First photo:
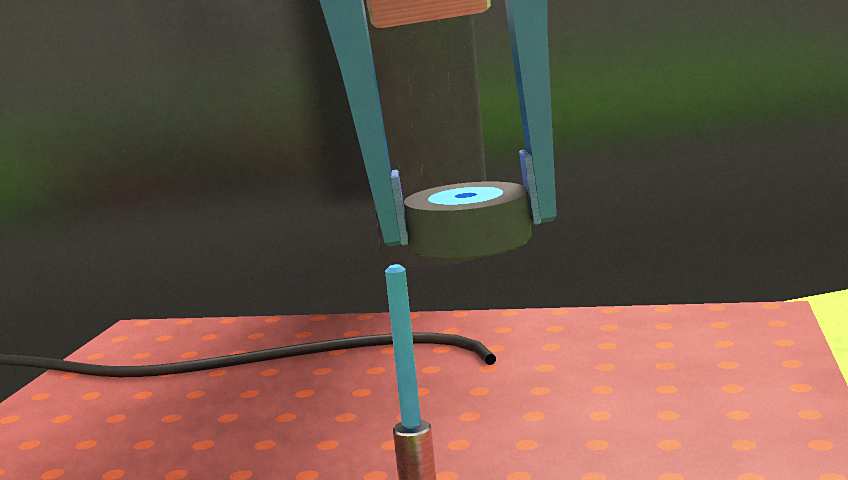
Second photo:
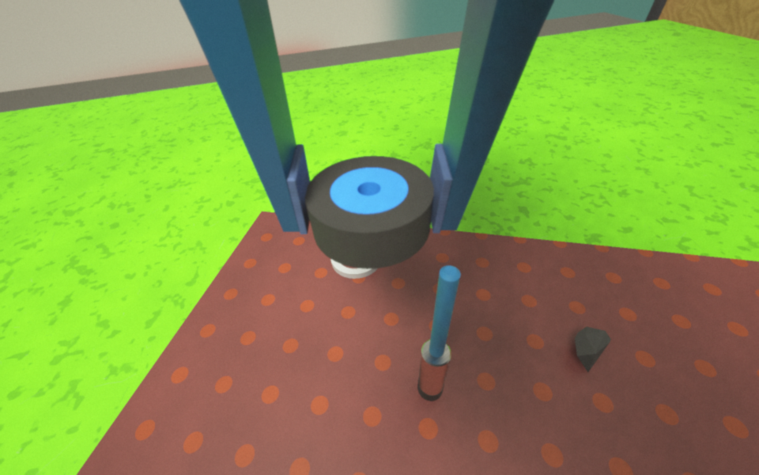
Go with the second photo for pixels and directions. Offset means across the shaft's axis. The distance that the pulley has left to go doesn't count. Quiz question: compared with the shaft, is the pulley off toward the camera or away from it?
Away from it
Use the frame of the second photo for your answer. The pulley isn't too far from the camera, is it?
Yes, it is.
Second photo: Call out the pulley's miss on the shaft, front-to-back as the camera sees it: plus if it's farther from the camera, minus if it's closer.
+9.8 mm
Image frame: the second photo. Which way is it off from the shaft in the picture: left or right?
Left
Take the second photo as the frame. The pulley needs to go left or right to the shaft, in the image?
Right
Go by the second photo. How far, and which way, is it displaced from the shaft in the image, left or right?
24.5 mm left
